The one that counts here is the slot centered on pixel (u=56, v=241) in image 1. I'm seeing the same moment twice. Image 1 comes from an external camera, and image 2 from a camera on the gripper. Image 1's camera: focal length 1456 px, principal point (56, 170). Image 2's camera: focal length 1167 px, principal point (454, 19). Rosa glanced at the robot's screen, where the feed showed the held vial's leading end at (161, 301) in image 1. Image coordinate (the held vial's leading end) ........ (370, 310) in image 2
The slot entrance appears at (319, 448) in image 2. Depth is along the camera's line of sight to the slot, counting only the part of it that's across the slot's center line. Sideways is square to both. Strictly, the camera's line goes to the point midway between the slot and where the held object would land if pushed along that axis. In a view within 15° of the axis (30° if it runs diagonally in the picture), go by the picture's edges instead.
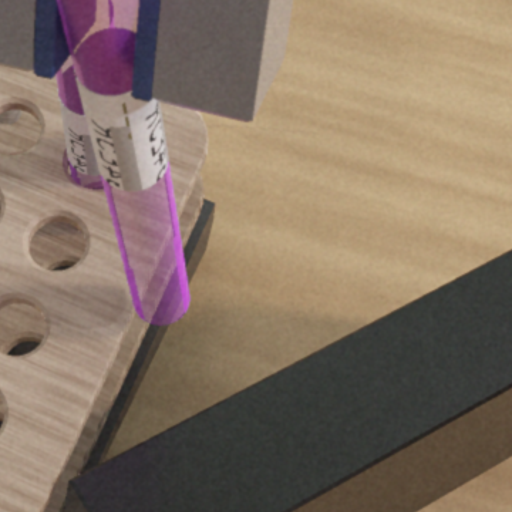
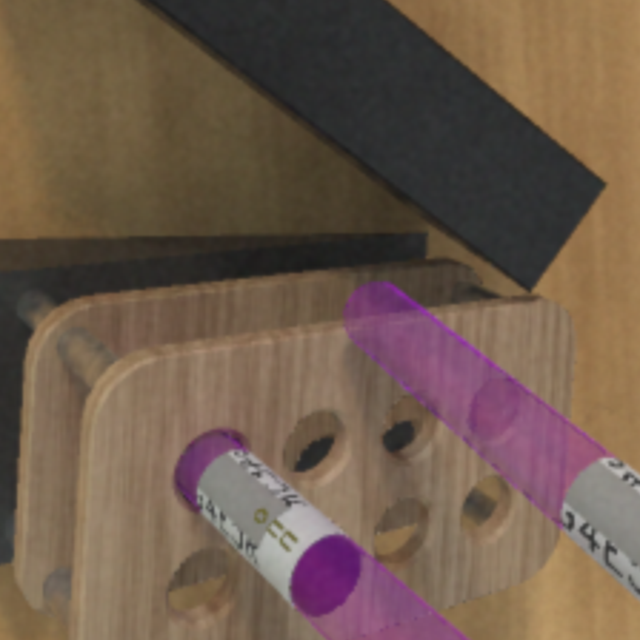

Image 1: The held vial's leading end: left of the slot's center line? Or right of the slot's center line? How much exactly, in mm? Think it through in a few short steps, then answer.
Tip at (161, 301), slot at (56, 241)
Gap along the axis ≈ 4.8 mm
Pushed straight in, it lands at (161, 309)
Its miss has a component of 97.5 px right
Scale that way ≈ 6.28 px/mm
Offset = 97.5 / 6.28 = 15.5 mm
Answer: 15.5 mm right

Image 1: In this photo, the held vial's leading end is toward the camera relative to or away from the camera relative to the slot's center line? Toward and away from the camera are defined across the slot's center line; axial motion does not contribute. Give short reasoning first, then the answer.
Image 1: tip at (161, 301), slot at (56, 241)
Image 2: tip at (370, 310), slot at (319, 448)
Let g be the gap along the axis, d the offset away from image 1's camera, and s the offset to the right in image 1
s ≈ 15.5 mm
In image 1 it looks -12.1 mm out along the axis: 0.33 g + 0.94 d - 0.1 s = -12.1
In image 2 it looks -4.9 mm out along the axis: 0.62 g - 0.28 d - 0.74 s = -4.9
Solving: g = 4.8 mm, d = -12.9 mm
Answer: toward

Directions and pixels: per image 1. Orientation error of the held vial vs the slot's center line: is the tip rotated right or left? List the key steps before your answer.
Tip at (161, 301)
50 mm back along its center line: (131, 150)
If it were straight, that would be at (163, 185)
The difference has a component of 27.7 px left
At about 8.11 px/mm, that's 27.7 / 8.11 = 3.4 mm
Its tail end leans asin(3.4 / 50) = 4° that way, so its tip points right
Answer: right

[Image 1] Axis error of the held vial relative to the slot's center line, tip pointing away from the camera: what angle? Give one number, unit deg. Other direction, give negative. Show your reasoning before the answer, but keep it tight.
If it were straight, the held vial would be seen about 16° from end-on
It's seen about 22° from end-on
Its tail end leans 22 - 16 = 6° away from the camera, so its tip points toward the camera
Answer: -6
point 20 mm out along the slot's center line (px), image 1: (48, 198)
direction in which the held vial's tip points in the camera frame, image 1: [0.14, 0.45, 0.88]
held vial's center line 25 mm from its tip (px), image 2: (473, 395)
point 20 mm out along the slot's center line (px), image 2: (400, 510)
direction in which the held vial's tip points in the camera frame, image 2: [-0.53, -0.19, 0.83]
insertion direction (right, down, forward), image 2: [-0.59, -0.08, 0.81]
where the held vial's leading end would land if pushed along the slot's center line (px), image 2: (352, 300)
